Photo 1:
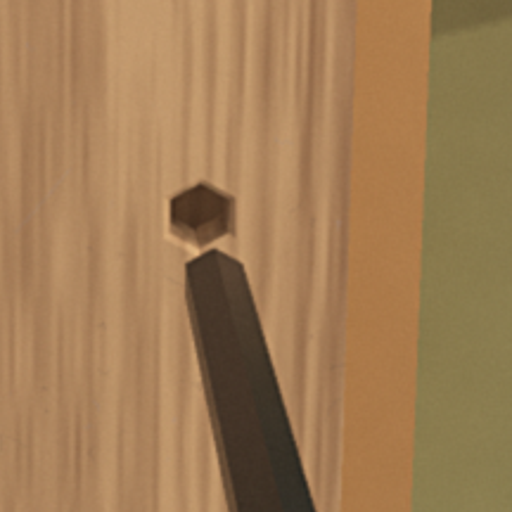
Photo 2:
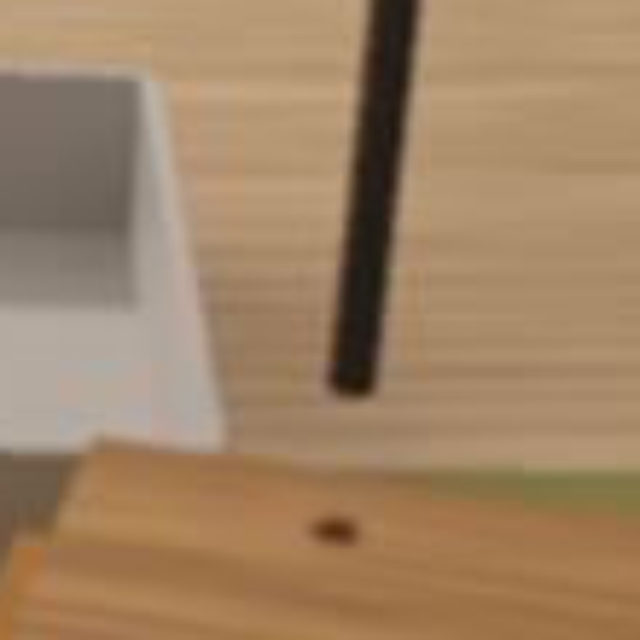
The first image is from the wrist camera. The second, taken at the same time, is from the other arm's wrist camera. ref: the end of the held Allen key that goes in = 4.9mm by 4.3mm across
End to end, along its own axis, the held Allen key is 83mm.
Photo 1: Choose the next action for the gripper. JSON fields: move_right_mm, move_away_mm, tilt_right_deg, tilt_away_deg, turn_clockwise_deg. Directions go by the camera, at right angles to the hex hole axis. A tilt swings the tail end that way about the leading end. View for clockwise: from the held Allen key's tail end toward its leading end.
{"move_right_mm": 0.1, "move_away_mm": 0.2, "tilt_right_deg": 0, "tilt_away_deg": 0, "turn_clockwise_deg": 0}
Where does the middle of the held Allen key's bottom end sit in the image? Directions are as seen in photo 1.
[213, 277]
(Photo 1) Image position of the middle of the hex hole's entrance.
[199, 217]
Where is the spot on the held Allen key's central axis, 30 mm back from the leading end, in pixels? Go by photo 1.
[253, 438]
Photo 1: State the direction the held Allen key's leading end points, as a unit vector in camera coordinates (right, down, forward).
[0.00, -0.21, 0.98]
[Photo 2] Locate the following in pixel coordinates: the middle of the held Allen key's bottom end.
[351, 390]
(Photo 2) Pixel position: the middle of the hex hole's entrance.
[337, 529]
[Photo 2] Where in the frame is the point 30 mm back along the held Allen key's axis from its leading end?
[383, 100]
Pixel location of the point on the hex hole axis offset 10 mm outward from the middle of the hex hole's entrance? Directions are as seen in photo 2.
[347, 441]
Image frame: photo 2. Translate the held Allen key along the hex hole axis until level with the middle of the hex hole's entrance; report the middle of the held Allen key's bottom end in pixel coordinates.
[335, 530]
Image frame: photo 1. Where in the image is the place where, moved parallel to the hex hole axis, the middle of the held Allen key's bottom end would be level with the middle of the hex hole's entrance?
[198, 215]
